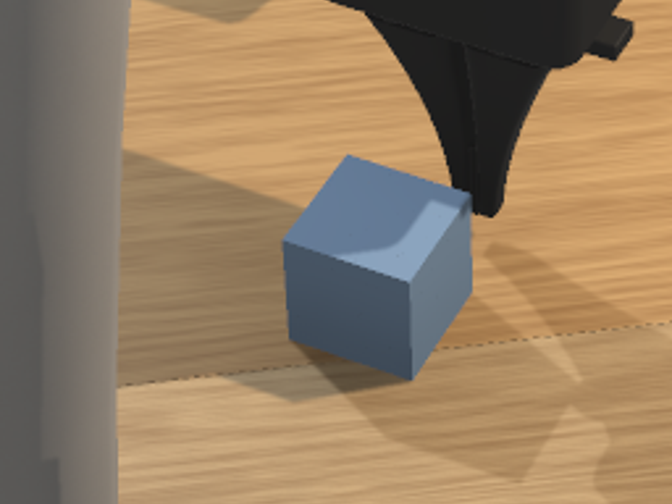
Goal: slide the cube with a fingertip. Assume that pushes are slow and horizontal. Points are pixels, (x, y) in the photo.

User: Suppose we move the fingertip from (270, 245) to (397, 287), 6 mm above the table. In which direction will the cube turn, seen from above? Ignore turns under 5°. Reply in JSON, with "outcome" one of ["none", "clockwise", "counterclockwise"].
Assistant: {"outcome": "clockwise"}
